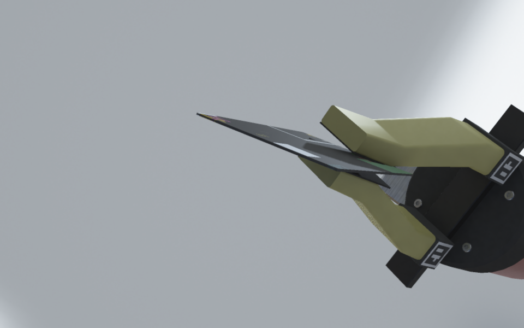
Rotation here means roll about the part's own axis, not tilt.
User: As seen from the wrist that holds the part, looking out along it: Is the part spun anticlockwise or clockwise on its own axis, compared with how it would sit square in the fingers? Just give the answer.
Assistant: clockwise

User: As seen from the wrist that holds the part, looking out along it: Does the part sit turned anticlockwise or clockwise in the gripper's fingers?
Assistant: clockwise

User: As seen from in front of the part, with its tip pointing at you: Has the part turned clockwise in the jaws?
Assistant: no
